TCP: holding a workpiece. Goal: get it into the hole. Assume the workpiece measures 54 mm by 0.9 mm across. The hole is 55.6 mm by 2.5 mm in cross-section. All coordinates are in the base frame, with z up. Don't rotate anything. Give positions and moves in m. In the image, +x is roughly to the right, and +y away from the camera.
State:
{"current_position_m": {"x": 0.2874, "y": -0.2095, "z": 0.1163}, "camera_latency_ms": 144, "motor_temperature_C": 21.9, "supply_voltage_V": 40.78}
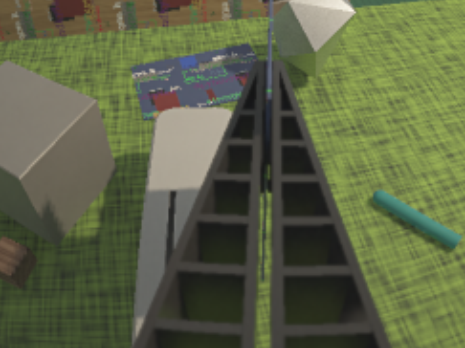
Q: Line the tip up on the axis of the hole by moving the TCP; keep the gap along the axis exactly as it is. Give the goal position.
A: {"x": 0.2509, "y": -0.2122, "z": 0.1163}
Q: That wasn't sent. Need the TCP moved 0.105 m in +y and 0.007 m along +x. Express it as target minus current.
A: {"x": 0.0070, "y": 0.1050, "z": 0.0000}
